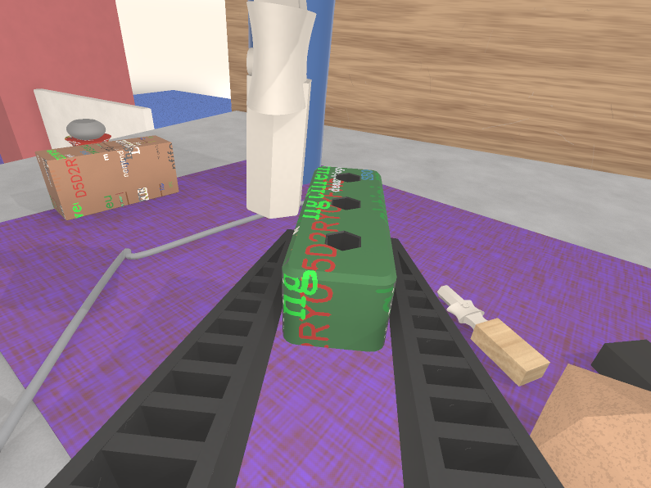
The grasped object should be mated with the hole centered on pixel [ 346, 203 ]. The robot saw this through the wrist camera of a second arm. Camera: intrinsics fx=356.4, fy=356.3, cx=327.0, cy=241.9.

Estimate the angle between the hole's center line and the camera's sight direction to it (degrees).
66 degrees
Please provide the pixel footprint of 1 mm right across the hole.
2.8
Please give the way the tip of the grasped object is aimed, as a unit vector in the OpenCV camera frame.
[-0.12, 0.86, 0.50]
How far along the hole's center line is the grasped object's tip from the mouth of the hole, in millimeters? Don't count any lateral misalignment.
26 mm
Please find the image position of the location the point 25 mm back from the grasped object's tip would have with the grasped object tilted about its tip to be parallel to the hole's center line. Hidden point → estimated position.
[270, 30]
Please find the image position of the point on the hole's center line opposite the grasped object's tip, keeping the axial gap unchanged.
[352, 127]
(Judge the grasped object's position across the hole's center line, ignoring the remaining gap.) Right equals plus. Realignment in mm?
16 mm
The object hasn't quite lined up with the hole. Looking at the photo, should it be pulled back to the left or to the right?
It should be pulled back to the right.
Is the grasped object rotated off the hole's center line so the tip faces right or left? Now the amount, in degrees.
Left, 4 degrees
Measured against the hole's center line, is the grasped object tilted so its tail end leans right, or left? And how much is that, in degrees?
Right, 4 degrees
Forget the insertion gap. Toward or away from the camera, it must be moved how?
Away from the camera
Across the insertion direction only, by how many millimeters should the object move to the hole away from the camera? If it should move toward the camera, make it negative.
+62 mm
